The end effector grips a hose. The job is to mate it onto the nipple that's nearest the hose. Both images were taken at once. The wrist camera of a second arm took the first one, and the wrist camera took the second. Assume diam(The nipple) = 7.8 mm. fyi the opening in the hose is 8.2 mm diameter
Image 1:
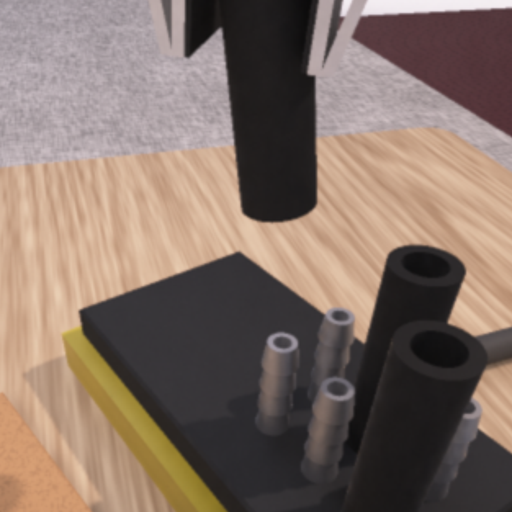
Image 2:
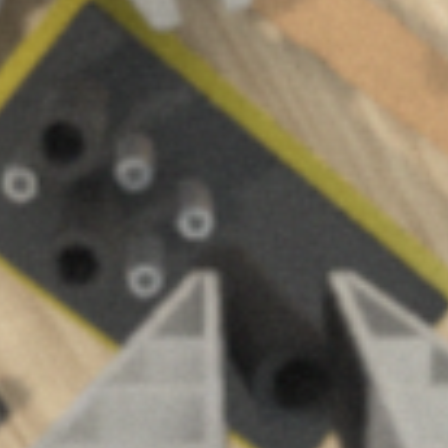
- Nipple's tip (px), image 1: [282, 342]
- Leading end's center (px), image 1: [278, 206]
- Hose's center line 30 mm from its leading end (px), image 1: [266, 4]
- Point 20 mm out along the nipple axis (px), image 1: [293, 257]
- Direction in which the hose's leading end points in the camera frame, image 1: [0.14, 0.76, 0.63]
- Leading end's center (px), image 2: [224, 278]
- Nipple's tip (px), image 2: [195, 223]
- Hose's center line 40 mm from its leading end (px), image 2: [288, 368]
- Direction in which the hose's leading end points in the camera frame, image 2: [-0.20, -0.29, 0.94]
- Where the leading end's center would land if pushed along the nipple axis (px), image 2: [214, 234]
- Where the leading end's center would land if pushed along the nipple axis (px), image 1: [266, 332]
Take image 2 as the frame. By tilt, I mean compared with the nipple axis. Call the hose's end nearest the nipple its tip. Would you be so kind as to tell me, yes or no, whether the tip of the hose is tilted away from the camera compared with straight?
No
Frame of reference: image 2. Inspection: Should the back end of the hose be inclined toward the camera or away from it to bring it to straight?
The back end should be inclined 2° toward the camera.
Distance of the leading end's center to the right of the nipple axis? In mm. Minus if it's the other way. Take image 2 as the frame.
3.3
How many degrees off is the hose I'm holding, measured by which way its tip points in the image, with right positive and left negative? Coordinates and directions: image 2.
-9°
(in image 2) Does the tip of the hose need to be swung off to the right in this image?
Yes.
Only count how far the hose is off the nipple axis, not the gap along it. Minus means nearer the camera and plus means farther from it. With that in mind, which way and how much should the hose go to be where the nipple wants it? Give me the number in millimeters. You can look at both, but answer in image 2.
-3.0 mm
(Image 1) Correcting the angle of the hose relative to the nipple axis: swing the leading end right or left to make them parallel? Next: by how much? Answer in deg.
Left, 9°
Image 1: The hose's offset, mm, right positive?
-3.5 mm
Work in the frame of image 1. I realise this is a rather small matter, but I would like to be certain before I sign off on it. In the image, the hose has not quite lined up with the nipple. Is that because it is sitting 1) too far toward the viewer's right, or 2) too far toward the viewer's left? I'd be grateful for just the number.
2
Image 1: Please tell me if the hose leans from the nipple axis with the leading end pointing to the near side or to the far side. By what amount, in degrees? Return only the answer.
Near side, 2°
